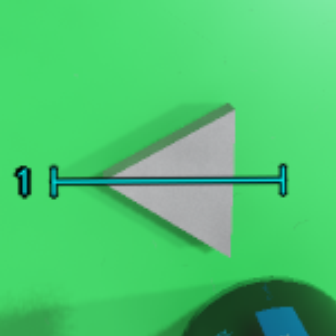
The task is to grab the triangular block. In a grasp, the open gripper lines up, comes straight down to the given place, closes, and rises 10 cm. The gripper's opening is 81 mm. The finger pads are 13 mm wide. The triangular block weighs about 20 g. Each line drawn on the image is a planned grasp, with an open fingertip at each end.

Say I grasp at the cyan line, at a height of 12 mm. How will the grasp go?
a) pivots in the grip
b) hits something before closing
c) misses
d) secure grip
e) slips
d
